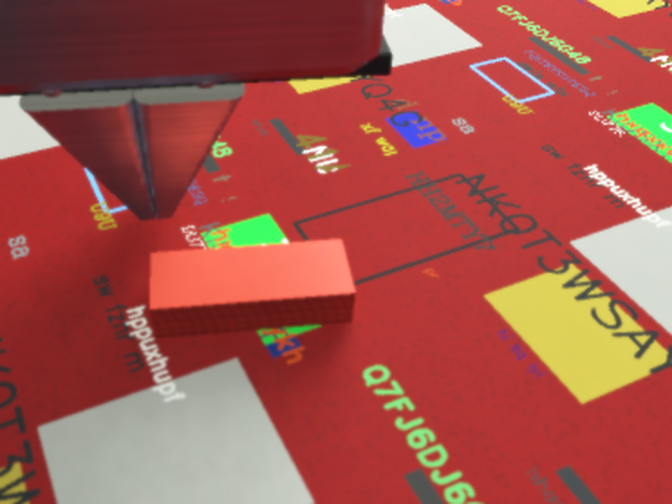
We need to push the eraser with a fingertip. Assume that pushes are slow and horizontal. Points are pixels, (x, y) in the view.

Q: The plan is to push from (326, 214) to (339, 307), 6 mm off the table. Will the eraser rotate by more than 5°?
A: Yes
